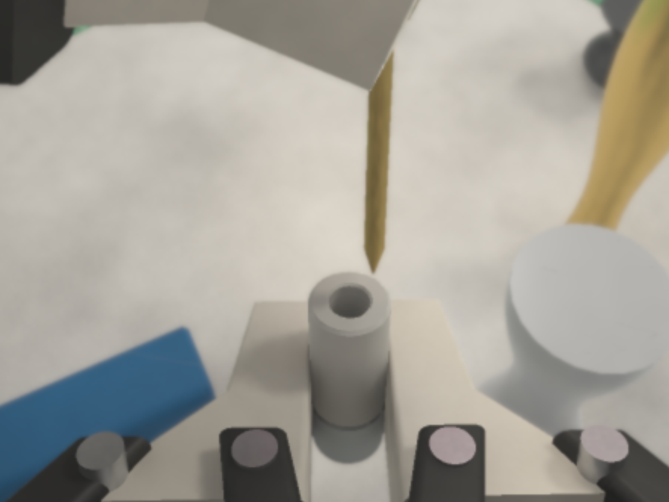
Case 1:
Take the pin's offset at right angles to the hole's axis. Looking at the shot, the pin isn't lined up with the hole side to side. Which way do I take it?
Left
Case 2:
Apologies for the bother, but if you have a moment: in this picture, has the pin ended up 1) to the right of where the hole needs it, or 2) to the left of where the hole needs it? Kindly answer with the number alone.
1
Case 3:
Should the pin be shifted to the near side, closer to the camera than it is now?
Yes
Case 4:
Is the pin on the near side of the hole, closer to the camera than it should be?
No
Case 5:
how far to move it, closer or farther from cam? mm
closer, 1.7 mm
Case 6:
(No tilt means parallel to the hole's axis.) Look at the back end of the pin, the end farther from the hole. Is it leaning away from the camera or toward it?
Away
